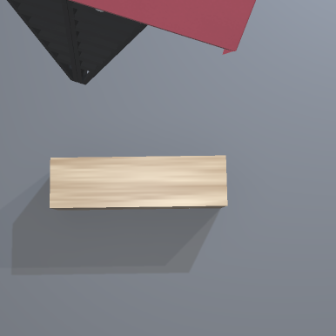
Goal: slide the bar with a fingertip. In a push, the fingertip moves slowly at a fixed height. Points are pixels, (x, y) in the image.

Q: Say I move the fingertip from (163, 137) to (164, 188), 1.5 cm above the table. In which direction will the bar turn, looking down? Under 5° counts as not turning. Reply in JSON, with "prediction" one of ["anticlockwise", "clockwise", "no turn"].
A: {"prediction": "clockwise"}
